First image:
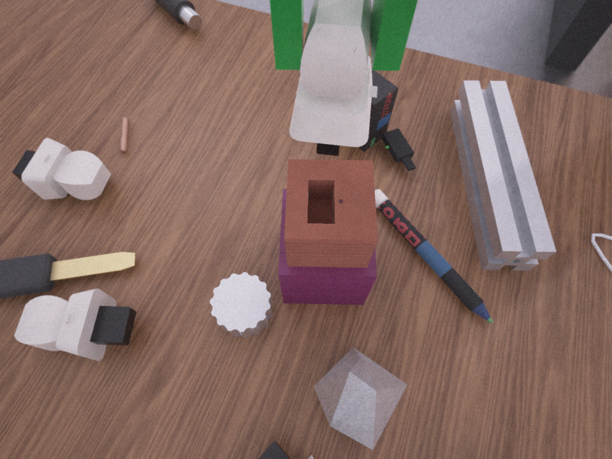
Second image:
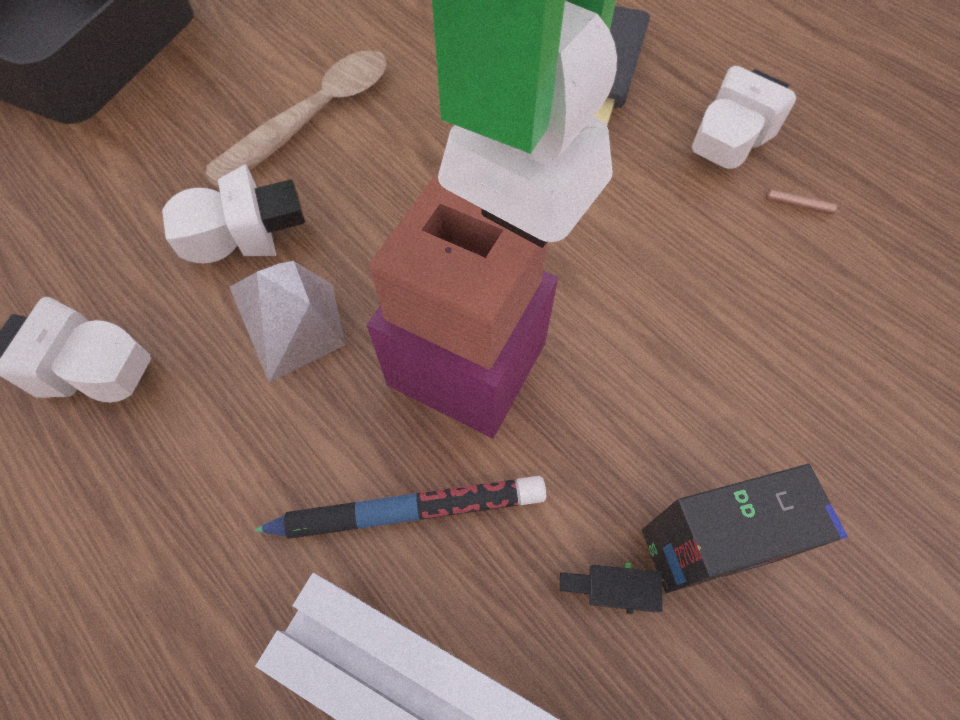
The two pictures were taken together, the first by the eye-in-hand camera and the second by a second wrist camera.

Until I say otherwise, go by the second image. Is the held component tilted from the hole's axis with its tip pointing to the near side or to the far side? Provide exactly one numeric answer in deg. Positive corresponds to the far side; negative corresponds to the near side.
0.0
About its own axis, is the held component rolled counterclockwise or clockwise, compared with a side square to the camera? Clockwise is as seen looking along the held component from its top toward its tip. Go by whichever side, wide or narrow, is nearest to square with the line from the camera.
Clockwise
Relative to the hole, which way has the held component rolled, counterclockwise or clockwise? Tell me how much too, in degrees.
Clockwise, 6.6°
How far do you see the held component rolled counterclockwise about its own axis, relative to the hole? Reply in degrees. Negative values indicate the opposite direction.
-6.6
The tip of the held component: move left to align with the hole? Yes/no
Yes
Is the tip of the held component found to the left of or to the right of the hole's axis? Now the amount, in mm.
Right, 16.8 mm
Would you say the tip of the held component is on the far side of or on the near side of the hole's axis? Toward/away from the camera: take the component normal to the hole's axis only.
Near side
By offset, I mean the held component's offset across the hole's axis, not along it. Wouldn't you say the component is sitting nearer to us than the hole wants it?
Yes
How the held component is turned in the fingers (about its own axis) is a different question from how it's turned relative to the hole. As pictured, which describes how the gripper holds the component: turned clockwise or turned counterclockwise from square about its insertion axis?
It's held turned clockwise from square.
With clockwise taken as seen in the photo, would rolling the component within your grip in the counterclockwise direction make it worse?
No
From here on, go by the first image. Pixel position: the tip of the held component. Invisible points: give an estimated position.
(329, 137)
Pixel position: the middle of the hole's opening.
(321, 201)
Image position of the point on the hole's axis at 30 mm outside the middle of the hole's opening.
(323, 160)
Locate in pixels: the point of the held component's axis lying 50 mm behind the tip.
(338, 31)
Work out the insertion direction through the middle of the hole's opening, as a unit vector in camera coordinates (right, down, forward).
[0.01, 0.45, 0.89]
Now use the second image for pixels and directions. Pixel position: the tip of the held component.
(521, 221)
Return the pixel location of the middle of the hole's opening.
(462, 229)
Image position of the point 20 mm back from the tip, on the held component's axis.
(525, 167)
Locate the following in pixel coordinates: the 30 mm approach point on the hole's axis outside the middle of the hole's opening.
(459, 157)
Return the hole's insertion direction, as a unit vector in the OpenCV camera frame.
[0.01, 0.45, 0.89]
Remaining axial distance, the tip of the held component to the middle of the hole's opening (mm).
18.9 mm
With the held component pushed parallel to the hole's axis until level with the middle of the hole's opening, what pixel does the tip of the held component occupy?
(517, 262)
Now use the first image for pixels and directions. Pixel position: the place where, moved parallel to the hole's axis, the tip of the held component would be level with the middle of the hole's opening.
(327, 163)
